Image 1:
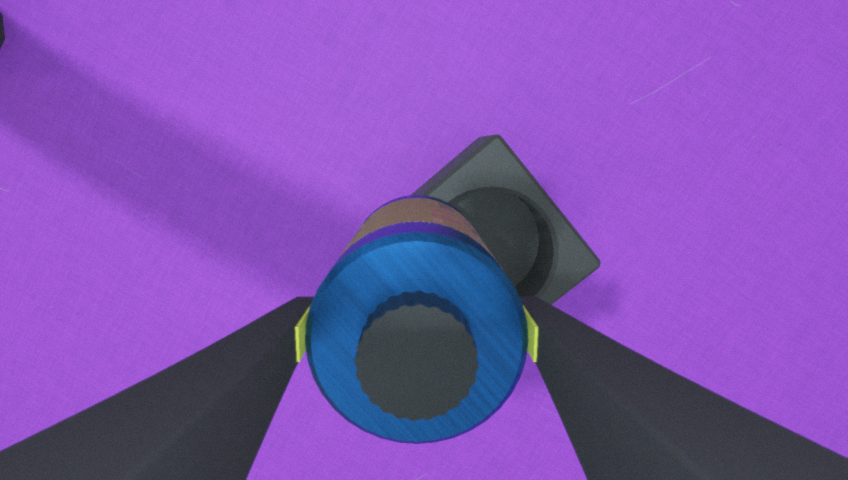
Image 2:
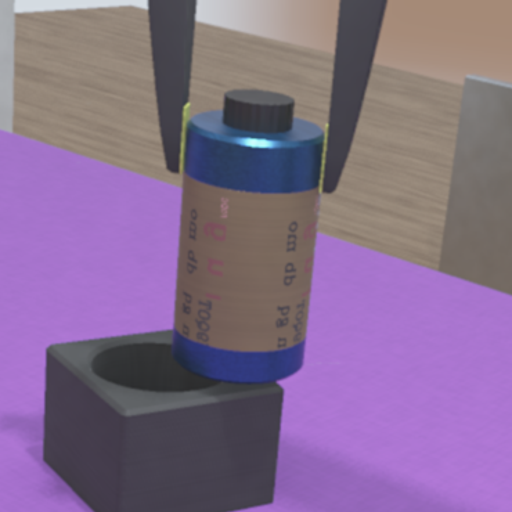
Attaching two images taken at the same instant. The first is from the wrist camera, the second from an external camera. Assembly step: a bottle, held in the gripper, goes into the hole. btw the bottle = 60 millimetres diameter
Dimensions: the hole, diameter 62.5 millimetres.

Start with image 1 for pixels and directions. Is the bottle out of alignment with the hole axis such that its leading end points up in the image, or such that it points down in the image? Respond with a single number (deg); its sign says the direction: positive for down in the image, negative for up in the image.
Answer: 0
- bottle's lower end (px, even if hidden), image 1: (416,258)
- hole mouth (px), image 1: (490,255)
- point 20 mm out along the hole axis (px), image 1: (496,264)
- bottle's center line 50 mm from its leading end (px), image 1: (416,286)
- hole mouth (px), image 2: (159,363)
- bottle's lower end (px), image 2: (237,360)
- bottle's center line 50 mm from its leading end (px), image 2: (246,254)
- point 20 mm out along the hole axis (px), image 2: (162,322)
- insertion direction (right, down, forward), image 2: [-0.10, 0.92, 0.39]
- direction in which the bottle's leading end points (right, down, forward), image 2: [-0.10, 0.92, 0.39]
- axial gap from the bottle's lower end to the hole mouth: 7 mm
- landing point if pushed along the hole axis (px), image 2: (236,374)
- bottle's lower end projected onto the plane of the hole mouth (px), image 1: (416,255)
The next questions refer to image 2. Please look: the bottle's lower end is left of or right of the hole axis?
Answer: right
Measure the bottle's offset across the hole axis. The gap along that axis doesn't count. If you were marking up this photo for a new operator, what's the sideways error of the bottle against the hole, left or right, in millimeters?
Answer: Right, 35 mm
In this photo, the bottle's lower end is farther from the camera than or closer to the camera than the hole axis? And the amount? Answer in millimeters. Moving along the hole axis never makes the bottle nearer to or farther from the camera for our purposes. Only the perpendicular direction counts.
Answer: closer, 6 mm
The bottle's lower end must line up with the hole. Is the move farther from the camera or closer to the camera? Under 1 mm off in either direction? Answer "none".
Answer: farther
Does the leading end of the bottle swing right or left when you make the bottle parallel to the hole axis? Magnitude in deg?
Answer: 0 degrees
